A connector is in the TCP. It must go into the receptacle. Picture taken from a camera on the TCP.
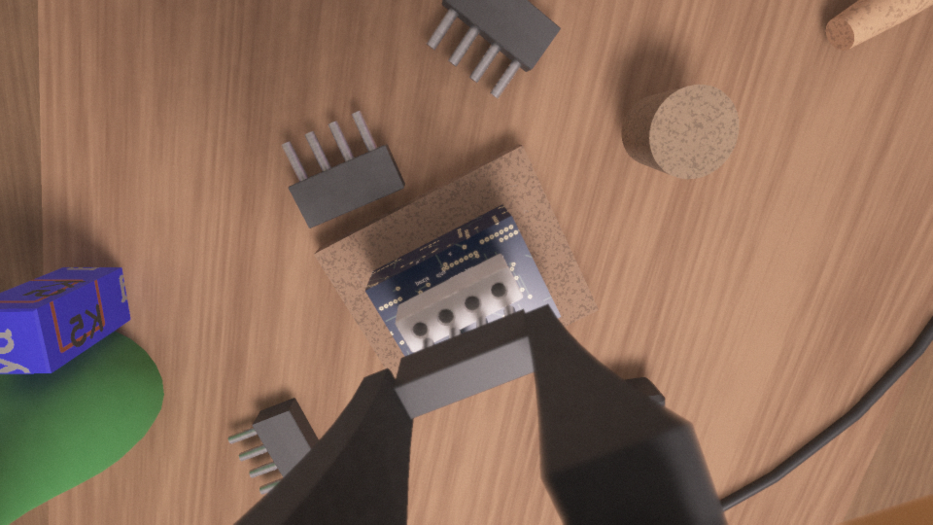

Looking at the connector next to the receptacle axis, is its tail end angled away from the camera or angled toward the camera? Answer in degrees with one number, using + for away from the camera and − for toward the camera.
+1
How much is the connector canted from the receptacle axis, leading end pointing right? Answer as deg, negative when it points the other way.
+4
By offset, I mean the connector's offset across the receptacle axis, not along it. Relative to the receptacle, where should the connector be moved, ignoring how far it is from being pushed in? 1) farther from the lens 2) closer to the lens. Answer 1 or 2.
2
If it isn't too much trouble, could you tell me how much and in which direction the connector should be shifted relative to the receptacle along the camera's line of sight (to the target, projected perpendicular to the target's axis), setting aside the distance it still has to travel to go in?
4.8 mm toward the camera
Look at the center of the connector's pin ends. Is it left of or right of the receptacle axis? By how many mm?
right, 1.8 mm
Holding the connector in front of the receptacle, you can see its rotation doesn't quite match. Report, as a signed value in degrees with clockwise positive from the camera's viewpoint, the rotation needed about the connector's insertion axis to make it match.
-3 degrees
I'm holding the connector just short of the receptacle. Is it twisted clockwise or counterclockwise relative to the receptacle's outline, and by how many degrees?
Clockwise, 3 degrees.
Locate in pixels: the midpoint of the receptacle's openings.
(459, 310)
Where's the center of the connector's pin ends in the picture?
(468, 327)
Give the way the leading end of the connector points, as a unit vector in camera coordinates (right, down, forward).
[0.00, -0.31, 0.95]
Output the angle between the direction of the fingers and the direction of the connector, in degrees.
0°
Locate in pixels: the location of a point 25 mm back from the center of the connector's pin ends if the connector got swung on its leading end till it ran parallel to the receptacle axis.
(476, 371)
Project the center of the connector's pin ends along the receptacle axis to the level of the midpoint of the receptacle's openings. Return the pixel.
(468, 325)
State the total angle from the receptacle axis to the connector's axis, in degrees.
4°
